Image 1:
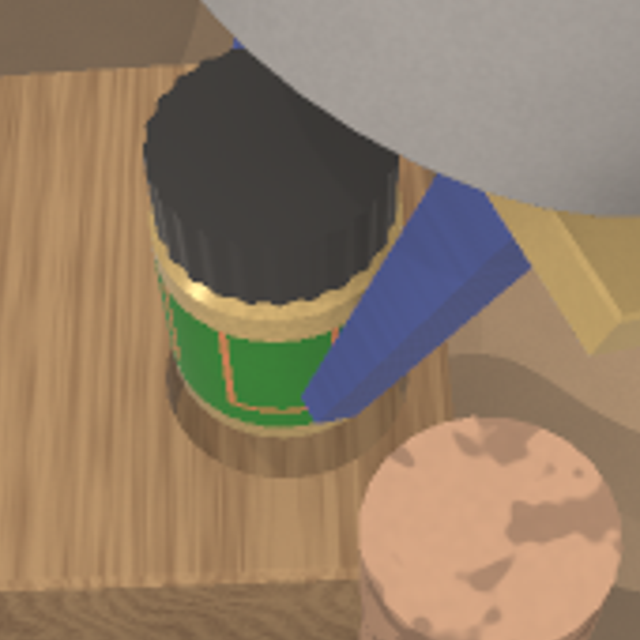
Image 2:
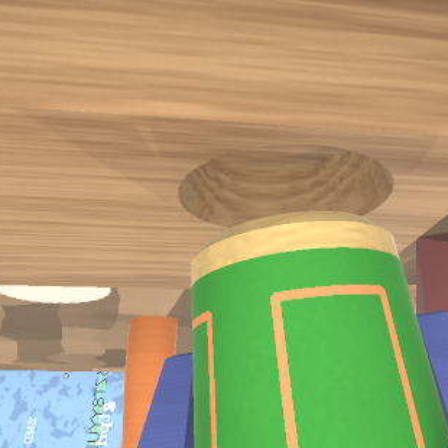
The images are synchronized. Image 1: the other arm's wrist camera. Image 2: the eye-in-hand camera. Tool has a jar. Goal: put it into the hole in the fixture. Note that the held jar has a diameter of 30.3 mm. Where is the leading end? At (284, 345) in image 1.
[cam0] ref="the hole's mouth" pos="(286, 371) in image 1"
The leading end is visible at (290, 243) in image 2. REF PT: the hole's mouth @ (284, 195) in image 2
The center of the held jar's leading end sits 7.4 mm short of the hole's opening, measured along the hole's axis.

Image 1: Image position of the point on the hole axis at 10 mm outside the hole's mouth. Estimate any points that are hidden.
(284, 332)

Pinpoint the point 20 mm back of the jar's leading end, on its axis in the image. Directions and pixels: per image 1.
(279, 268)

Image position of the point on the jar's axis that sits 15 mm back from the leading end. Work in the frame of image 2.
(308, 363)

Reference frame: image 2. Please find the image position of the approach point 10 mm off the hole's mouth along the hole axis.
(289, 261)

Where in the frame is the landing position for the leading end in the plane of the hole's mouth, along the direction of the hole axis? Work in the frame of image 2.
(286, 195)

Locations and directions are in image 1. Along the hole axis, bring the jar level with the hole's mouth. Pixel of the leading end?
(286, 373)

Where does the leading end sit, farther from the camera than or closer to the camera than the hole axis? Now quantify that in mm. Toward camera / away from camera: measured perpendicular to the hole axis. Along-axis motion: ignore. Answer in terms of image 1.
0 mm

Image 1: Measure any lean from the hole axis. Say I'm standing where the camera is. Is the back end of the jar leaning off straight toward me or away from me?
Toward
